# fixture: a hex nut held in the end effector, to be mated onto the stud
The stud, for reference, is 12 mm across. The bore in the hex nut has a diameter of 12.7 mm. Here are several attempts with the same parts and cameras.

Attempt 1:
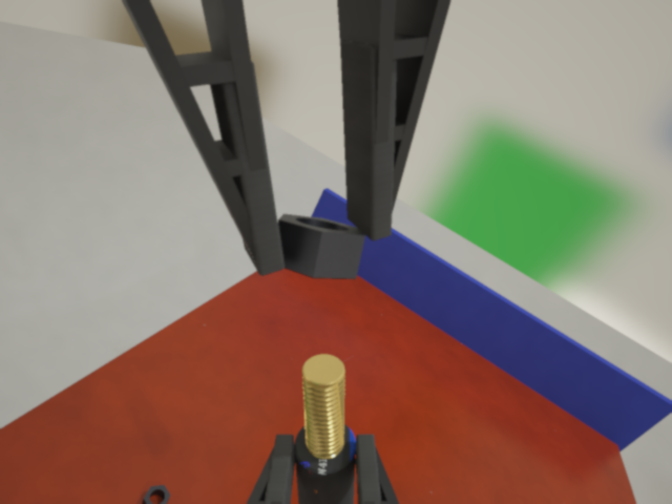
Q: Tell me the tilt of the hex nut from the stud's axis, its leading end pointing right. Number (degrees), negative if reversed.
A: -12.1
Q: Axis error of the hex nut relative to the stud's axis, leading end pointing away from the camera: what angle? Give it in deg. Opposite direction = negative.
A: -16.9
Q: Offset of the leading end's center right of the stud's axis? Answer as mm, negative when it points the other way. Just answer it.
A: -1.7
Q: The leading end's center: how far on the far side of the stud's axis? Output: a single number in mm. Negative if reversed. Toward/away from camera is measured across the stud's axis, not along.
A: 0.4
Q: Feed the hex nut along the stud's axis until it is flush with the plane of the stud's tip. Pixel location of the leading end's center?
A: (317, 367)

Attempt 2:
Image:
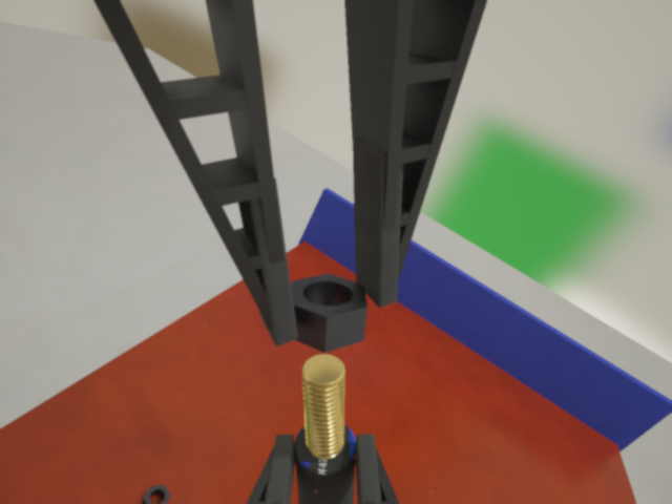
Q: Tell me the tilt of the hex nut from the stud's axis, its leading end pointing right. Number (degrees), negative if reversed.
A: -3.9
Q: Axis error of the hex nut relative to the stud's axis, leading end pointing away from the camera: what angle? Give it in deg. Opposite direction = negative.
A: -5.4
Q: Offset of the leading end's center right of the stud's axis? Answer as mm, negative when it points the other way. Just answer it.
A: 0.8
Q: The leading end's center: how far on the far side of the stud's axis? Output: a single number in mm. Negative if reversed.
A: 1.4
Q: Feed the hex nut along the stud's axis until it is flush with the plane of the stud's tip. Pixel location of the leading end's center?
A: (326, 364)

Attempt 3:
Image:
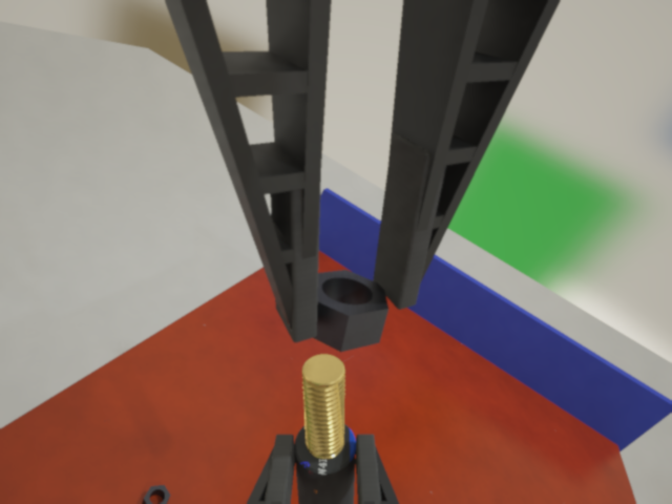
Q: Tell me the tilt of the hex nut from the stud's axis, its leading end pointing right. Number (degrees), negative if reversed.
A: -10.1
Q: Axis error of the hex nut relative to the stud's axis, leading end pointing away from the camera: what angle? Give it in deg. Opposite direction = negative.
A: -4.5
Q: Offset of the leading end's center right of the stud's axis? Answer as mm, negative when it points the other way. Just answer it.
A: 4.4
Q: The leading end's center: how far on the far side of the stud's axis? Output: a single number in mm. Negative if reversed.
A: -1.1
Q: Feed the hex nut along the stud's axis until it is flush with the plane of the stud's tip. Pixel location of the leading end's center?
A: (339, 371)

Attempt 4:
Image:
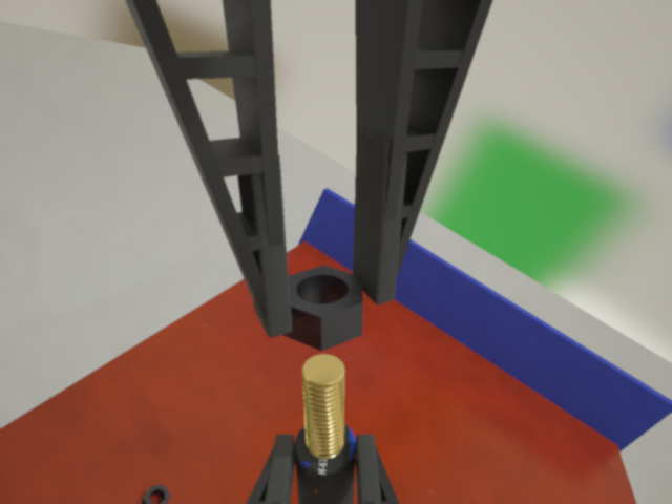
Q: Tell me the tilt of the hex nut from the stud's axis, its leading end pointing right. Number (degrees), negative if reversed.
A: 0.0
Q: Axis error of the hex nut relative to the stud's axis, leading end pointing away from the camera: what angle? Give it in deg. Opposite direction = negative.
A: 0.0
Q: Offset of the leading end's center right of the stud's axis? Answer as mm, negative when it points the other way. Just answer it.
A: 0.2
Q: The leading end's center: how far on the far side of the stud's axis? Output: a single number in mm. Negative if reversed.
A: 0.0
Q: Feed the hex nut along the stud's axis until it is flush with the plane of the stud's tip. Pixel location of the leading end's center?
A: (324, 368)

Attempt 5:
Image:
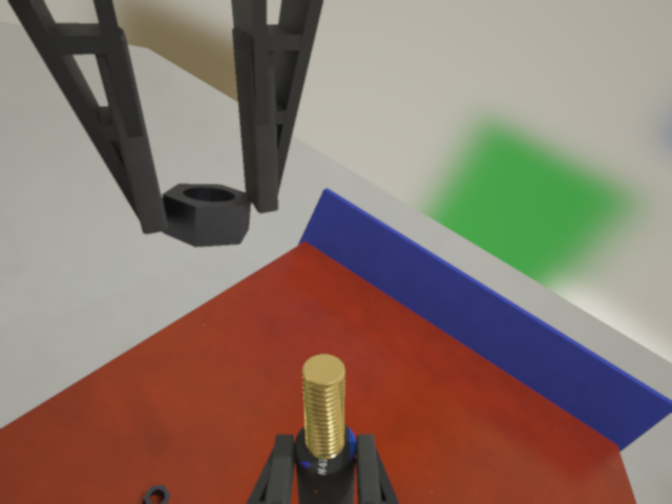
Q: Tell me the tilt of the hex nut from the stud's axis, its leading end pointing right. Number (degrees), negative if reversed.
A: -10.2
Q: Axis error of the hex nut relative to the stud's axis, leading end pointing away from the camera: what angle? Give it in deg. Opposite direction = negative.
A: -4.4
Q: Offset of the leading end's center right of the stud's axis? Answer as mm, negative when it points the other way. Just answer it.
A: -26.5
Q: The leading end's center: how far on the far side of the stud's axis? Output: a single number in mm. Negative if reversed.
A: 19.0
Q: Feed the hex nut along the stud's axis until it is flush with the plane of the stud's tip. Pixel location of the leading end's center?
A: (226, 336)
